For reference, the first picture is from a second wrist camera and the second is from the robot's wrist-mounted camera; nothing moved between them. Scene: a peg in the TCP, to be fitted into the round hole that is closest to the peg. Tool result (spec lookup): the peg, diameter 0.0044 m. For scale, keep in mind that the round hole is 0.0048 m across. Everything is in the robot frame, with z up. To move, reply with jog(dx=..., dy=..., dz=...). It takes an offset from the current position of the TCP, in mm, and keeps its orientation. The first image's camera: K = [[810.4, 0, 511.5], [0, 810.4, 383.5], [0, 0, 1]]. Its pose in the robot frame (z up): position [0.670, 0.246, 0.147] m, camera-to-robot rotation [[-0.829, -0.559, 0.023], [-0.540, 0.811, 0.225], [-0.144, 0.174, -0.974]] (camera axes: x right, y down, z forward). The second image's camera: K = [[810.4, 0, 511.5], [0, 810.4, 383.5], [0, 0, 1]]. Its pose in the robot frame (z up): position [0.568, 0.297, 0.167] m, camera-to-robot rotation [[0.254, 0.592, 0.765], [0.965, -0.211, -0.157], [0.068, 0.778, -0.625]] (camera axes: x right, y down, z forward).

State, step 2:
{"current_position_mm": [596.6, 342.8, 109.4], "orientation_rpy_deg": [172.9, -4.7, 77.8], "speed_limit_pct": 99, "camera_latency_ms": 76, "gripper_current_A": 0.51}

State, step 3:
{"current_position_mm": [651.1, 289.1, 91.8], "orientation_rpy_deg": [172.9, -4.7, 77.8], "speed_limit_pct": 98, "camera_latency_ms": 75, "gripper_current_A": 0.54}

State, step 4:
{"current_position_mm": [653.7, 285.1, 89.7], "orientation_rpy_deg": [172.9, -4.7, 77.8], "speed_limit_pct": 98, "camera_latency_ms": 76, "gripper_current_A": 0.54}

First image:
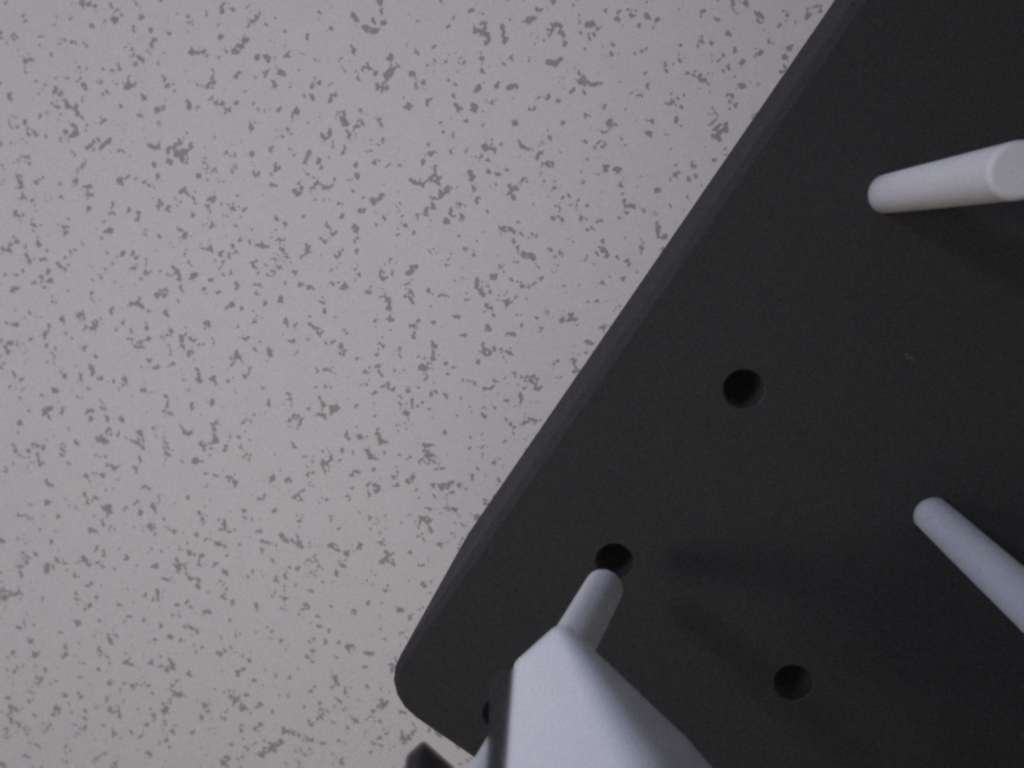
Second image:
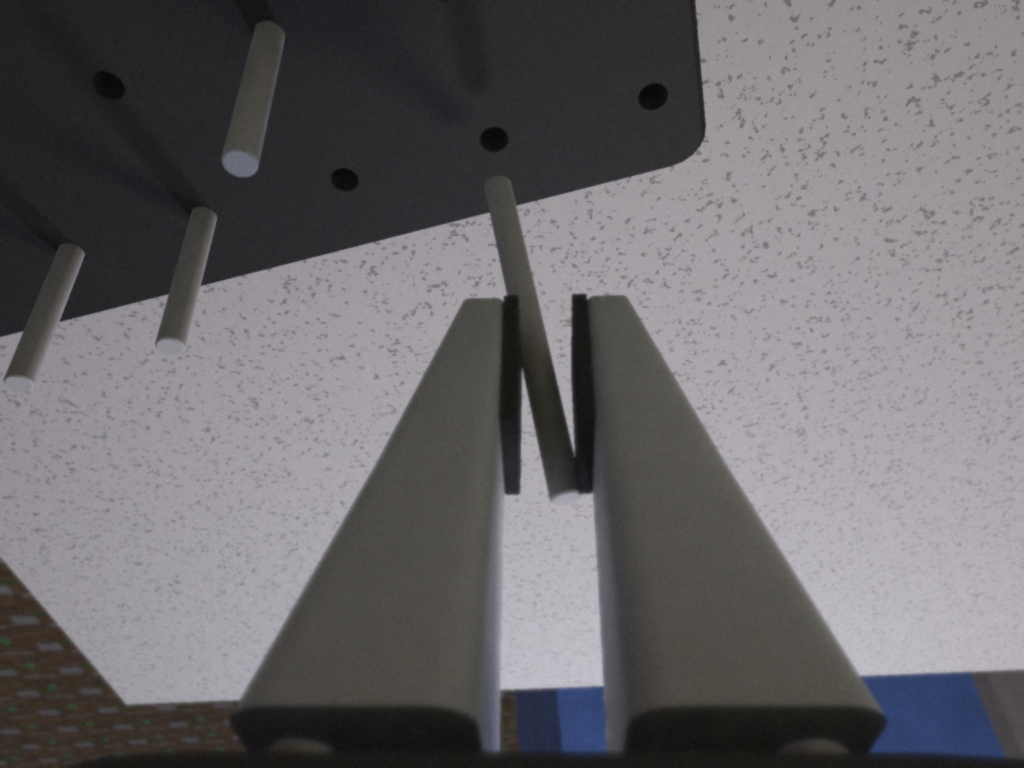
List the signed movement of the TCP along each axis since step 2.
[57.1, -57.7, -19.7]
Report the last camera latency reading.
76 ms
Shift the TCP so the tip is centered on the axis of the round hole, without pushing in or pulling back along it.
jog(dx=-1.4, dy=0.4, dz=0.0)
